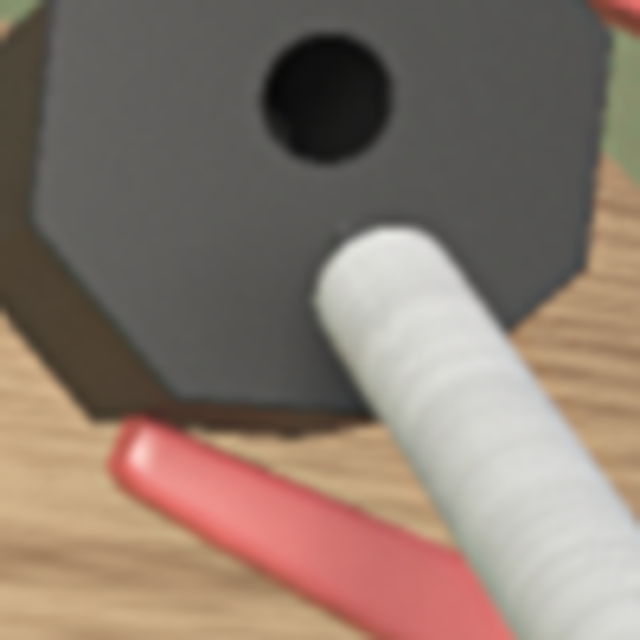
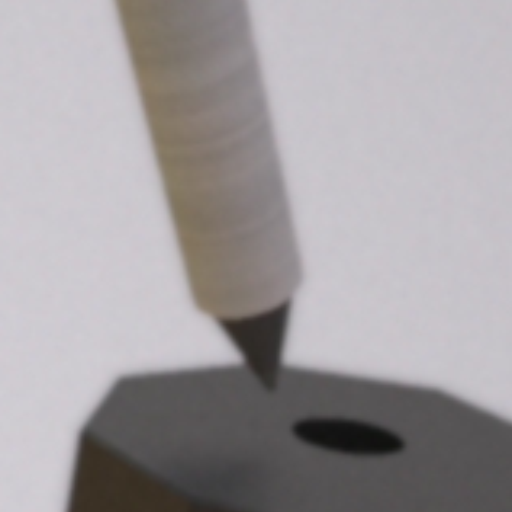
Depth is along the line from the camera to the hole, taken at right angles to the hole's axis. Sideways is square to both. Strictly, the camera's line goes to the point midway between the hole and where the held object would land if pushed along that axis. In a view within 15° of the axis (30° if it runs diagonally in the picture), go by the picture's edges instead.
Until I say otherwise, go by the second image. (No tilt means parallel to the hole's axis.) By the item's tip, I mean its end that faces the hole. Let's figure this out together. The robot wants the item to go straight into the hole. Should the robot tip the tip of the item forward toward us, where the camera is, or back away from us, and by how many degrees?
Forward toward us, 21.4 degrees.
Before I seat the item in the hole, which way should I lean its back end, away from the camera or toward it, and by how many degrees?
Away from the camera, by 21.4 degrees.
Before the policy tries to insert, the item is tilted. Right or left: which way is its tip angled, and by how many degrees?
Right, 18.5 degrees
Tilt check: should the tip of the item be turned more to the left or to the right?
left
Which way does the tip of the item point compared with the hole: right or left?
Right
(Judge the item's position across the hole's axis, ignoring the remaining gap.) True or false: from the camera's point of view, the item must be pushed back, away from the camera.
True
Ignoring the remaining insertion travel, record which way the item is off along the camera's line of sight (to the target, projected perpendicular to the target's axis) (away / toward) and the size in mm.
Toward, 7 mm
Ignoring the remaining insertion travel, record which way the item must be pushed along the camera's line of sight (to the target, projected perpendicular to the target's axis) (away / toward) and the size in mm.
Away, 7 mm
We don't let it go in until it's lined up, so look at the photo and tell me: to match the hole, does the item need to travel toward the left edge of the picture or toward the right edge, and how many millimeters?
Toward the right edge, 7 mm
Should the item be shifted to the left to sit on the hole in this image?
No
